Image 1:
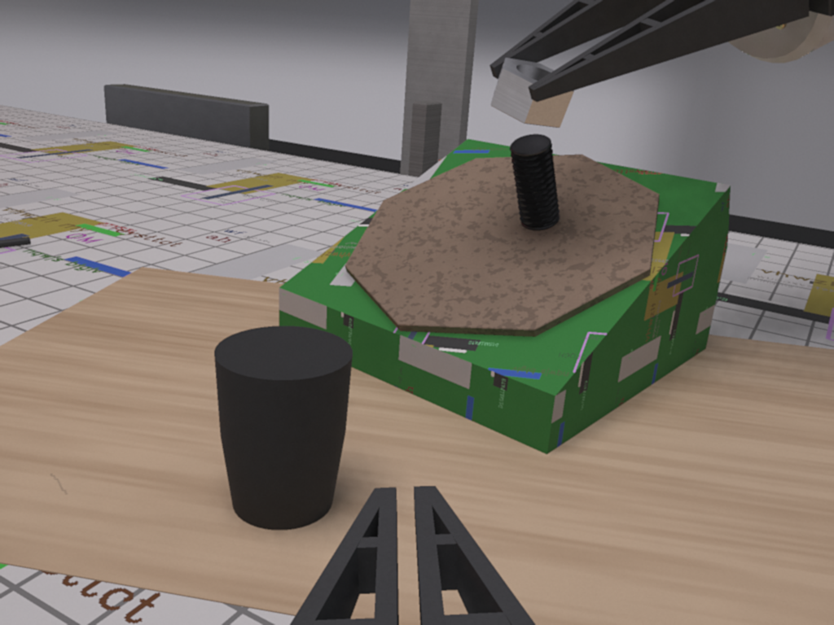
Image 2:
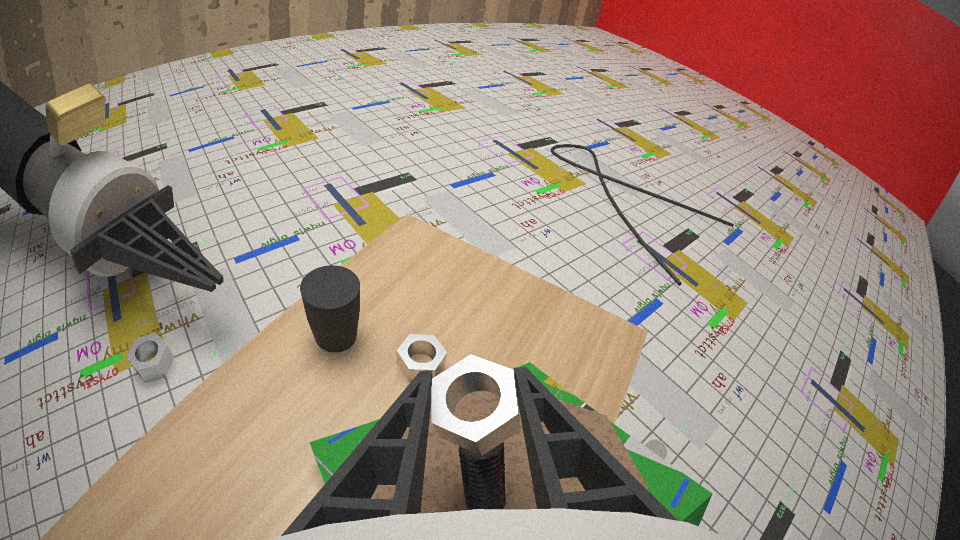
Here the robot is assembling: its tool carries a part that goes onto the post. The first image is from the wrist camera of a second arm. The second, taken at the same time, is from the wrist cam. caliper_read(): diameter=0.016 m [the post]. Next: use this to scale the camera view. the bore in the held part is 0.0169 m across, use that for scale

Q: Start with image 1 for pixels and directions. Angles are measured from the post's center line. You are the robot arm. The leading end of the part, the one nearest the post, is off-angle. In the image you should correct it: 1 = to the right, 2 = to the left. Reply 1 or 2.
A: 1
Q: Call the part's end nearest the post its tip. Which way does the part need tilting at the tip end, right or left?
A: Right
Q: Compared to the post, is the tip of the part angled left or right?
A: Left.
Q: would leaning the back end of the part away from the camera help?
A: no
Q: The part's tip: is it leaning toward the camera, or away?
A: toward
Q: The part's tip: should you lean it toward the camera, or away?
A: away
